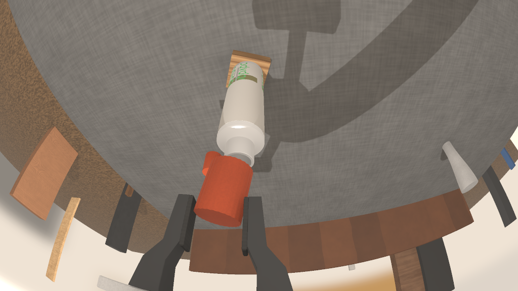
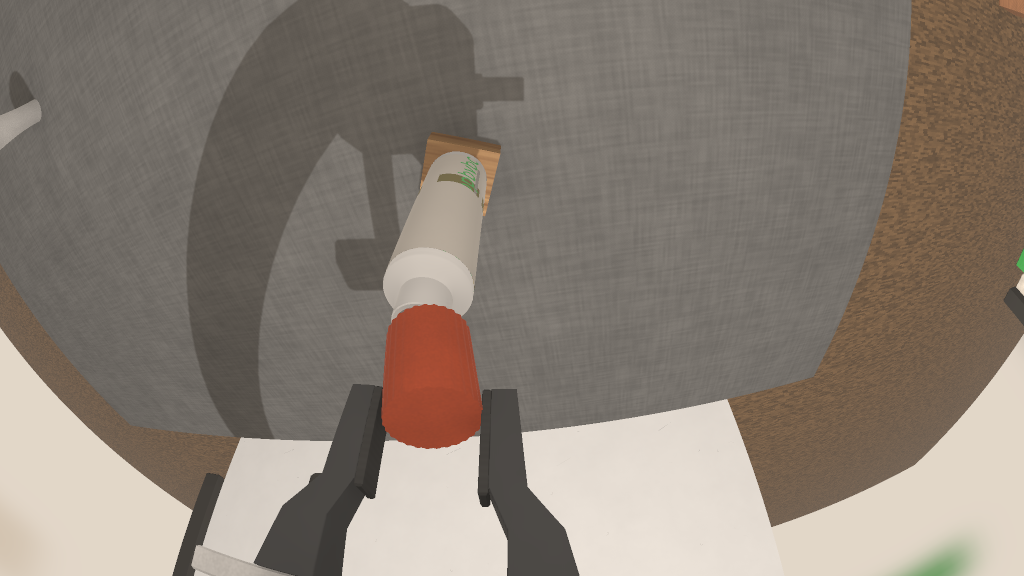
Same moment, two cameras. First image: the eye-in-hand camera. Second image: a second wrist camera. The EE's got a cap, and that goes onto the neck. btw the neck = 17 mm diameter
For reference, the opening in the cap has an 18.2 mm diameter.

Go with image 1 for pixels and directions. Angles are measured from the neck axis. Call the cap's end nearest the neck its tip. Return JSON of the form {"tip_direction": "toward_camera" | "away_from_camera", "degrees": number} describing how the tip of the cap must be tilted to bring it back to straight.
{"tip_direction": "away_from_camera", "degrees": 6}
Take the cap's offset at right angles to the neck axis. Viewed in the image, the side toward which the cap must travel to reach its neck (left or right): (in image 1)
Right
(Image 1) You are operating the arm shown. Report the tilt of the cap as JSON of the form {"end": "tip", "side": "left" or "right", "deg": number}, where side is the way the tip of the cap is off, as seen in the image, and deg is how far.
{"end": "tip", "side": "right", "deg": 10}
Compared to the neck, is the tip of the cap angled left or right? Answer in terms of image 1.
Right.
